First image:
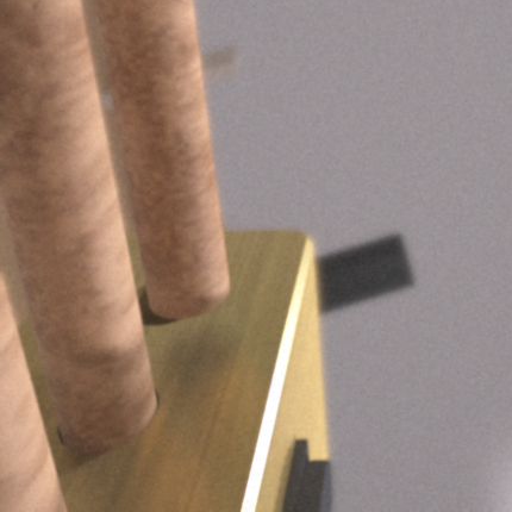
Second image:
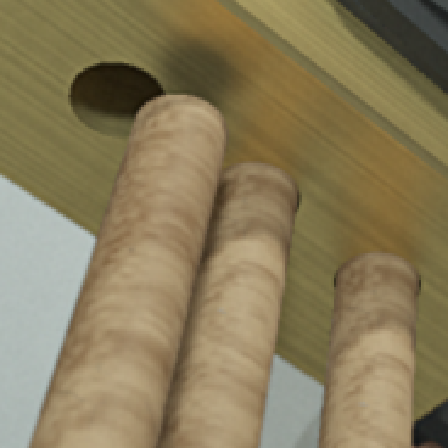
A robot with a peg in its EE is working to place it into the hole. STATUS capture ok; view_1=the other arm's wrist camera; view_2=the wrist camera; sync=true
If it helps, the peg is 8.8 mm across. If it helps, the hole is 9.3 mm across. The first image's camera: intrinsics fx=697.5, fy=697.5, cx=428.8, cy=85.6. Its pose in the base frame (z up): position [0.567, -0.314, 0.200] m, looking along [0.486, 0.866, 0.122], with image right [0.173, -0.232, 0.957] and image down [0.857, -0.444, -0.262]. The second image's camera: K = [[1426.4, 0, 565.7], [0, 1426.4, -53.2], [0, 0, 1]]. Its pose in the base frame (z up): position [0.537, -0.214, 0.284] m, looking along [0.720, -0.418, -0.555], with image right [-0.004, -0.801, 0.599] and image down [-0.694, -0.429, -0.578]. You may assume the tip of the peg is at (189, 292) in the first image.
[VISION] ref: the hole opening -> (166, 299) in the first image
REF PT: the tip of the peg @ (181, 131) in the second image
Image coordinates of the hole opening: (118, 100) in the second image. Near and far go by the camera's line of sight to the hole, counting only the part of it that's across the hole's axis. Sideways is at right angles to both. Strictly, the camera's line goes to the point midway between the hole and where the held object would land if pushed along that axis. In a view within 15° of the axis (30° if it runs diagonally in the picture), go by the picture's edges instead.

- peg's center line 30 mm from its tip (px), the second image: (111, 381)
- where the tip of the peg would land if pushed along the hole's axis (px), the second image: (190, 100)
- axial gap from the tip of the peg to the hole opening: 0.48 cm
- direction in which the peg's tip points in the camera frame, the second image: [-0.05, -0.53, 0.85]
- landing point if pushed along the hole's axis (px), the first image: (195, 326)
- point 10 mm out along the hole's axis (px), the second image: (94, 168)
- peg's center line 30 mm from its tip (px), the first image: (150, 43)
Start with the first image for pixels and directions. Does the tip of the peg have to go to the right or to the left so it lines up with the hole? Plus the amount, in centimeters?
left, 0.27 cm
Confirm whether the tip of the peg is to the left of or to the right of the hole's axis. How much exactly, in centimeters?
right, 0.27 cm
